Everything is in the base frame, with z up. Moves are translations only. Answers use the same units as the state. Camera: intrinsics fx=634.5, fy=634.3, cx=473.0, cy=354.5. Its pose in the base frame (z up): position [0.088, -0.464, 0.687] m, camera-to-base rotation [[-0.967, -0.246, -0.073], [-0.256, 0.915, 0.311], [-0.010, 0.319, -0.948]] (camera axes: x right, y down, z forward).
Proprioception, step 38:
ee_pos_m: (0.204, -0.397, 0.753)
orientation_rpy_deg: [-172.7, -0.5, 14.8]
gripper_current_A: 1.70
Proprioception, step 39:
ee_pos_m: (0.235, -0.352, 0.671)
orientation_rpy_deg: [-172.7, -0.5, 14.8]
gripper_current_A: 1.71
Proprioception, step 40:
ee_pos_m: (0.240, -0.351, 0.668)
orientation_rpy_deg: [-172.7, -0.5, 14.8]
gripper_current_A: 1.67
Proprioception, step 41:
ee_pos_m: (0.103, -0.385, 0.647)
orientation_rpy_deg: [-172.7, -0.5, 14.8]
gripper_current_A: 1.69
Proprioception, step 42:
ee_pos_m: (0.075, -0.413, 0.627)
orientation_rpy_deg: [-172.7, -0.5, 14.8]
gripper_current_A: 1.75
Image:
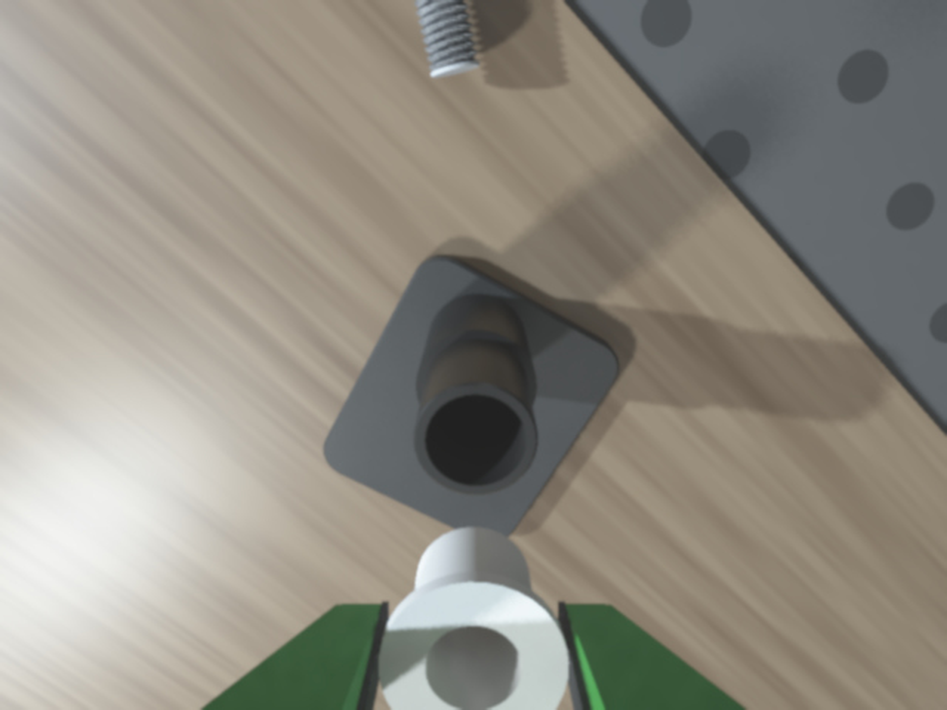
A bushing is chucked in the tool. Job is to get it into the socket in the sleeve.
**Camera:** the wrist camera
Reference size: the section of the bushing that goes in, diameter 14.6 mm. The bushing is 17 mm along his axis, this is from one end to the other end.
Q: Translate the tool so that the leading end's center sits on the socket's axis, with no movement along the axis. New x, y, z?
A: (0.076, -0.415, 0.627)
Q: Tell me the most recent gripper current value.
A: 1.75 A
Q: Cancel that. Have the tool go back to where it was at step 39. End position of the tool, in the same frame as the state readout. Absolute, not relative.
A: (0.235, -0.352, 0.671)
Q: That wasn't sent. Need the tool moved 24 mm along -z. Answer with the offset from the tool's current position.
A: (0.000, 0.000, -0.024)
